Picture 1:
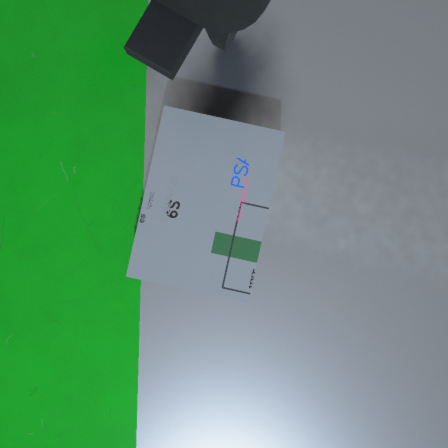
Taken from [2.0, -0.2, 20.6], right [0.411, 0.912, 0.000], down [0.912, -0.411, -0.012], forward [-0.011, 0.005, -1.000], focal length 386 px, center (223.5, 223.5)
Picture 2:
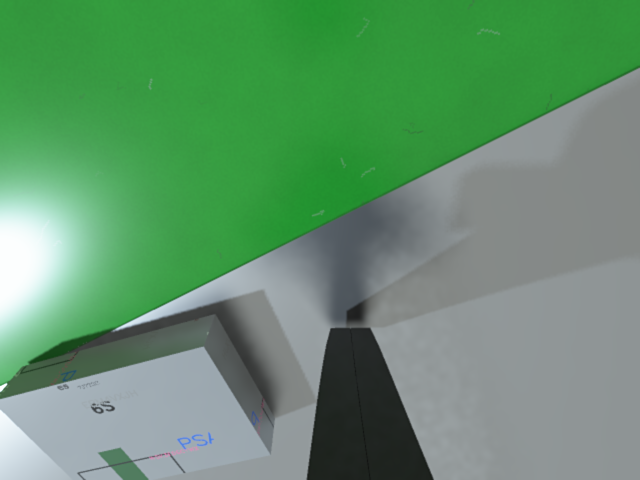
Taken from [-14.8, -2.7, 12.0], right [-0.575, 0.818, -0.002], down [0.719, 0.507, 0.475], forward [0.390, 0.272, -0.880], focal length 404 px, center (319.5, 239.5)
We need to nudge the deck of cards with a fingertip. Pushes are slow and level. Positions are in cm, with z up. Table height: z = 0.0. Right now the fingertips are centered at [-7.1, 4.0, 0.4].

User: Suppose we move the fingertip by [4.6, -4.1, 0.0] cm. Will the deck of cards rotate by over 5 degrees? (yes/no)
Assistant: yes

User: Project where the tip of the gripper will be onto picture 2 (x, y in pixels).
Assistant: [194, 361]

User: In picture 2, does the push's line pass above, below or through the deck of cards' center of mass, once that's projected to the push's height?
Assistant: Above it
